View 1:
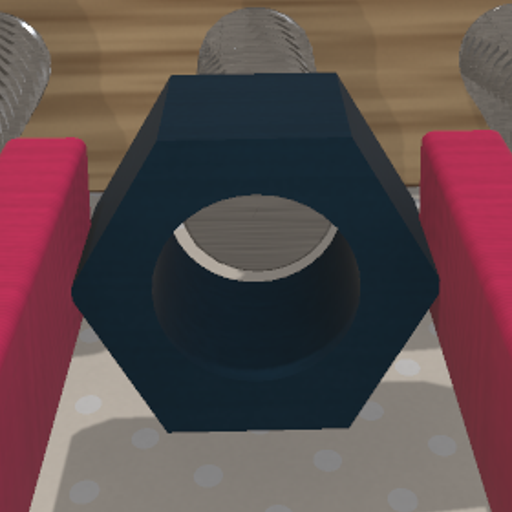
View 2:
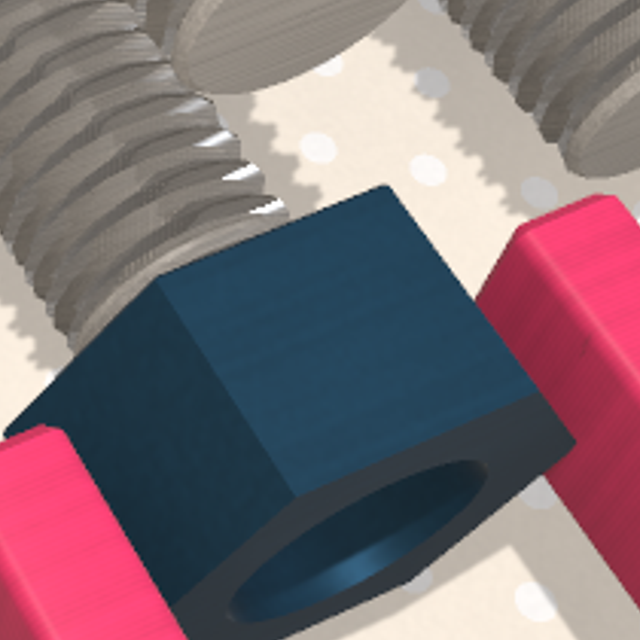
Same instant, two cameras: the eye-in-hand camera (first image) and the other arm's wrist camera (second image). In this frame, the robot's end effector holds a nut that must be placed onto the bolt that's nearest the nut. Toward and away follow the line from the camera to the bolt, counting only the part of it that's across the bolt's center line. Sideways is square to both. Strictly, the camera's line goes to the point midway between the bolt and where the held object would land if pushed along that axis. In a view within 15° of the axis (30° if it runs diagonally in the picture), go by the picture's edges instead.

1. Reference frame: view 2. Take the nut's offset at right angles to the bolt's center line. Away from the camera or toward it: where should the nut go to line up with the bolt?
Away from it
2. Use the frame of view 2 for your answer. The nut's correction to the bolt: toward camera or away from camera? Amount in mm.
Away from camera, 1.9 mm.
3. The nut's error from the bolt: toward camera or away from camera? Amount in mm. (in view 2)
Toward camera, 1.9 mm.
